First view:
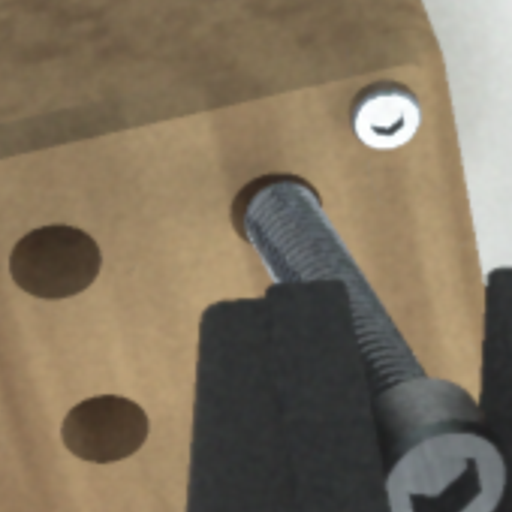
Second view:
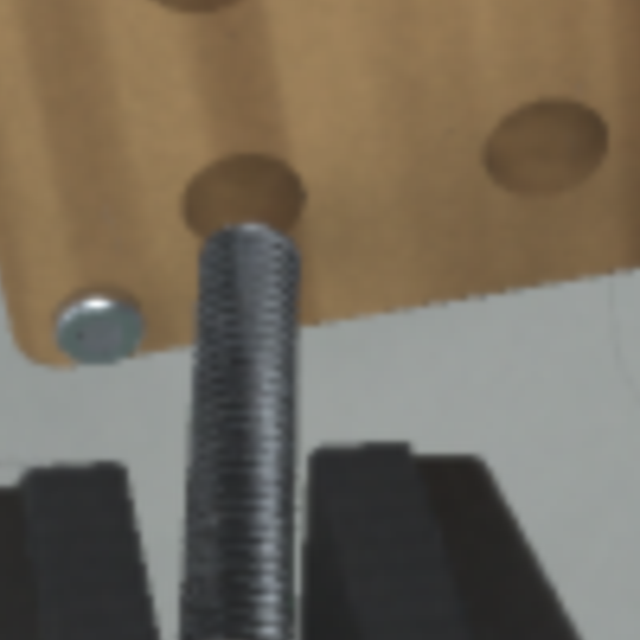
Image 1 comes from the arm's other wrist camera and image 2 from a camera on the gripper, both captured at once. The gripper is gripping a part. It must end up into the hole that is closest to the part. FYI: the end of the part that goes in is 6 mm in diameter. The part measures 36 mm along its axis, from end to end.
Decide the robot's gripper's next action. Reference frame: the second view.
Tilt the part's tail end 10 degrees right and 4 degrees toward the camera, pivoting on its tip. Move the part 1.7 mm toward the camera. Then slide it straight in.
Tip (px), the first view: [279, 213]
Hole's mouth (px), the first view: [275, 211]
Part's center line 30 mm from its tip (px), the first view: [414, 437]
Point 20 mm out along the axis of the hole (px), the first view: [315, 378]
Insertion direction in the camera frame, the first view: [-0.10, -0.48, 0.87]
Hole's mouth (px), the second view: [243, 201]
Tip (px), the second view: [249, 254]
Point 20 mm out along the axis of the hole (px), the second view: [293, 445]
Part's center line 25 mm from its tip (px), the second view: [236, 609]
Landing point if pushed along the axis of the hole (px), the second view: [243, 224]
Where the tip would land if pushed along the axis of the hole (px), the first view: [274, 193]
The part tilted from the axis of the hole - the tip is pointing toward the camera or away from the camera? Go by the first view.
Away
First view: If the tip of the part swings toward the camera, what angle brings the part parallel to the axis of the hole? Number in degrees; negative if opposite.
4
